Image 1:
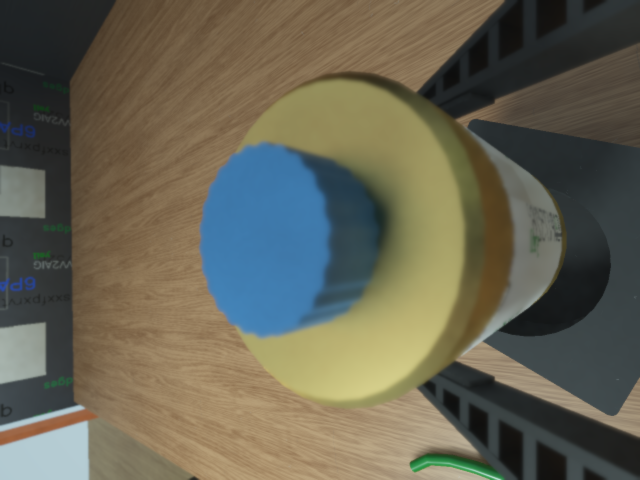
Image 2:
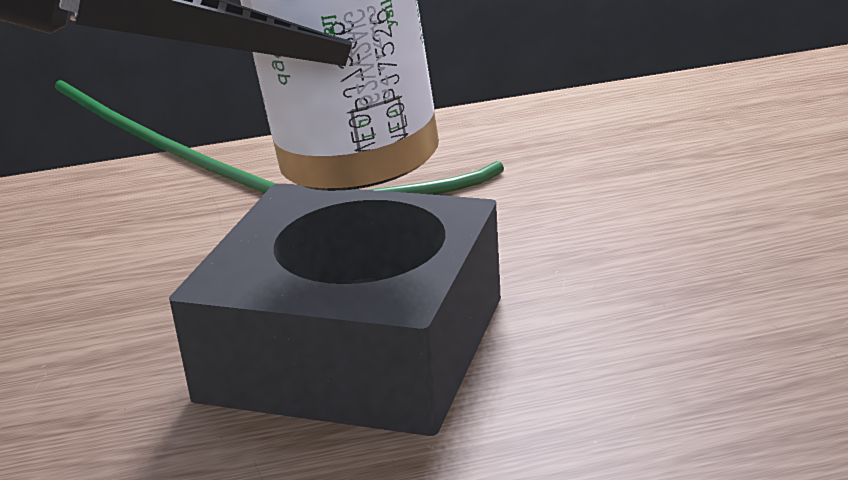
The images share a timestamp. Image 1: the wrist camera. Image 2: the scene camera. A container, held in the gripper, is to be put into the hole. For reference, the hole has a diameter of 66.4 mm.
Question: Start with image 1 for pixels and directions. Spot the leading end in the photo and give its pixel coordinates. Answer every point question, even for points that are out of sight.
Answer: (473,239)
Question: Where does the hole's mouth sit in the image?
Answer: (515,260)
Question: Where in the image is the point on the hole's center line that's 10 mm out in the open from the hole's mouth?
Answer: (508,260)
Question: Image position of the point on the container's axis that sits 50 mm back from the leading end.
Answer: (415,239)
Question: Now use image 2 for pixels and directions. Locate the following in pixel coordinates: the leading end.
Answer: (359,156)
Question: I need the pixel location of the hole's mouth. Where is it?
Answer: (359,239)
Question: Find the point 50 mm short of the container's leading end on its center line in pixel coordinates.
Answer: (334,24)
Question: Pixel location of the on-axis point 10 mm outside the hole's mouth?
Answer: (356,216)
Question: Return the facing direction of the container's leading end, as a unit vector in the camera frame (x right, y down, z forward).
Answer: [0.15, 0.87, 0.47]
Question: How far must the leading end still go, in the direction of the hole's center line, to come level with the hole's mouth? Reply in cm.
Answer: 3.81 cm
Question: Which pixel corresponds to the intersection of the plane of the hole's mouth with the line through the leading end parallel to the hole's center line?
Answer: (369,248)
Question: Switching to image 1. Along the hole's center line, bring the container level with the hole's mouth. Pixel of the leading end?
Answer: (506,241)
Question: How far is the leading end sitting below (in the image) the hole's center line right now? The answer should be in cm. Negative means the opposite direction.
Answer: -0.82
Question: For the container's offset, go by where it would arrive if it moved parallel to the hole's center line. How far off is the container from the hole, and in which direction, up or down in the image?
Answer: 8.2 mm up
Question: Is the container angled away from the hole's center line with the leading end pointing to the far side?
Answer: Yes
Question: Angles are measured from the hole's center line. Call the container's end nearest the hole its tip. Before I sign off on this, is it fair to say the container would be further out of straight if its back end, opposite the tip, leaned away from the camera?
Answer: No
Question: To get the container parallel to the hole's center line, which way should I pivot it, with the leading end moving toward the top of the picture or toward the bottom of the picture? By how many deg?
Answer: Down, 1°
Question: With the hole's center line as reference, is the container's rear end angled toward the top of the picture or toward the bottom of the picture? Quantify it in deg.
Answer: Down, 1°
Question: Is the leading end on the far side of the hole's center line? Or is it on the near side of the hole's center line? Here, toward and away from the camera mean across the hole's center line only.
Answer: Far side
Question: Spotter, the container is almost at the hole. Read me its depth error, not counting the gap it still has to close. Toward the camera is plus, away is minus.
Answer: -3.5 mm
